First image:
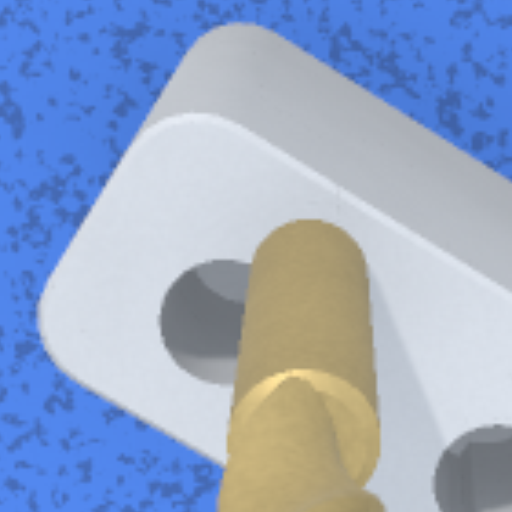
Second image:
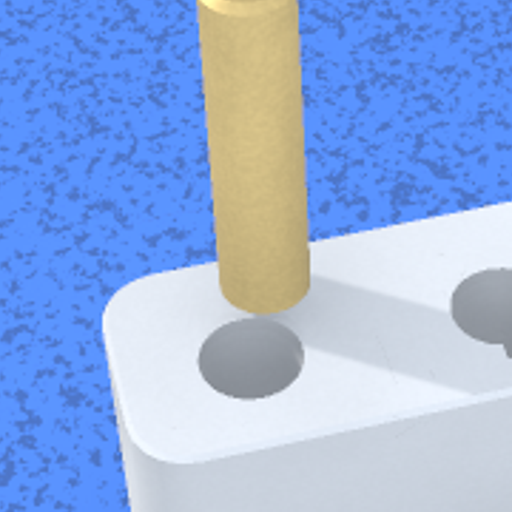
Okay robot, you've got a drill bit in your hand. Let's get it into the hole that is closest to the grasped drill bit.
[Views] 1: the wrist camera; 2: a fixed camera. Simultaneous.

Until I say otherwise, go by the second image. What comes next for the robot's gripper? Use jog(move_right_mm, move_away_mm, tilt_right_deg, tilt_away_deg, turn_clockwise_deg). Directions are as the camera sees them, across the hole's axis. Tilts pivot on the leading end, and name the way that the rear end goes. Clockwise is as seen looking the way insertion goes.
jog(-2.6, -10.1, -1, -3, 0)
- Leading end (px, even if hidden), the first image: (309, 273)
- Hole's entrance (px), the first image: (226, 323)
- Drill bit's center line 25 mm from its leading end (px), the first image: (307, 347)
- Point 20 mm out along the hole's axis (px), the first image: (206, 390)
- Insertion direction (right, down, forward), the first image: [-0.04, -0.30, 0.95]
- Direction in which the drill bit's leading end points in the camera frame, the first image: [-0.08, -0.28, 0.96]
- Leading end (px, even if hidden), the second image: (265, 287)
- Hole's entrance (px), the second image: (251, 358)
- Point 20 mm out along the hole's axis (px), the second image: (241, 250)
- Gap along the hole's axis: 1.8 mm
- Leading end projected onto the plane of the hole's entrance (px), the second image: (266, 297)
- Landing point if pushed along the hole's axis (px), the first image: (310, 268)
